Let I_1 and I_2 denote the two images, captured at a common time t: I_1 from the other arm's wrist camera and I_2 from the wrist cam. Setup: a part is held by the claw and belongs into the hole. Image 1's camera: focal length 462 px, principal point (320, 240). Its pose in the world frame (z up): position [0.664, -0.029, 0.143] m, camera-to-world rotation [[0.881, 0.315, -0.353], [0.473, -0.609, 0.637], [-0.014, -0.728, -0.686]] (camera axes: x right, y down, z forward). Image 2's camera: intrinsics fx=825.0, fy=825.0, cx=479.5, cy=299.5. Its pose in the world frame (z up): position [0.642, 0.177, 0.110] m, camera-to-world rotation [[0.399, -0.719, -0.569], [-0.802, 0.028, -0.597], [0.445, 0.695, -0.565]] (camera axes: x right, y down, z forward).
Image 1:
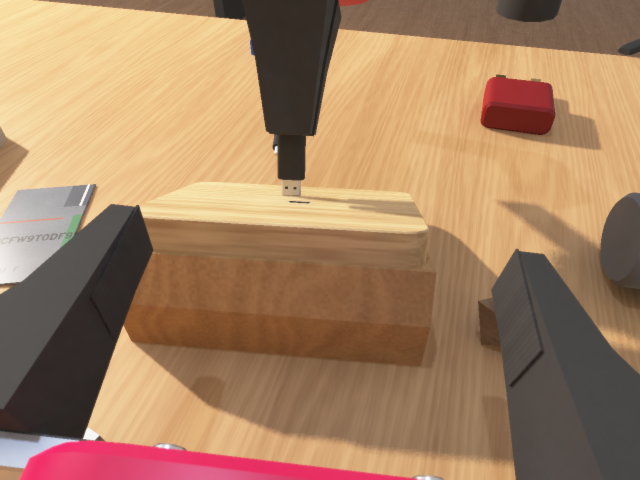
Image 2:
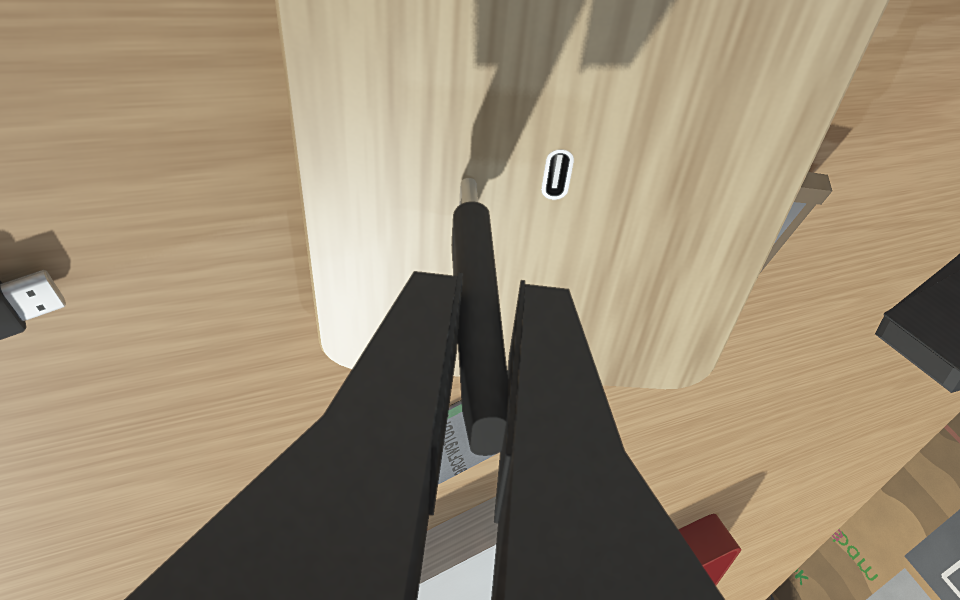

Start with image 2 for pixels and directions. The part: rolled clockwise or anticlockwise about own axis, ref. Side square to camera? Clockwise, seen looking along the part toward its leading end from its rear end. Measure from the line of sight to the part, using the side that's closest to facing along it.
Clockwise
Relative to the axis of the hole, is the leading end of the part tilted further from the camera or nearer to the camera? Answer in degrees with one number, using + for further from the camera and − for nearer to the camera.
0
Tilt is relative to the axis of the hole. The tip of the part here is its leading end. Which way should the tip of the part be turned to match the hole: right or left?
Right
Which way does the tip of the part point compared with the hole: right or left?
Left
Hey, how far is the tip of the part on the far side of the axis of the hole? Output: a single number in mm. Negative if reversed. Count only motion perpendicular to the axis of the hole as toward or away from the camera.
4.2
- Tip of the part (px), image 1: (291, 195)
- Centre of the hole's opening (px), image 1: (299, 202)
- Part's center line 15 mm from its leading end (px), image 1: (291, 159)
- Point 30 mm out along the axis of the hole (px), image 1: (301, 123)
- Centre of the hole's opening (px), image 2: (557, 175)
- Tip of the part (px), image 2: (467, 196)
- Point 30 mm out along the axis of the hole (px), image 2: (565, 325)
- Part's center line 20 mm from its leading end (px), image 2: (475, 290)
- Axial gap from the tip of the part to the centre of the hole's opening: 0.3 mm
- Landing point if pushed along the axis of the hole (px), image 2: (467, 195)
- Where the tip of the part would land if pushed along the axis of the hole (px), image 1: (291, 195)
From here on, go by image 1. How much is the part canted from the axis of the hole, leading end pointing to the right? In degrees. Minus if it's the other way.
1
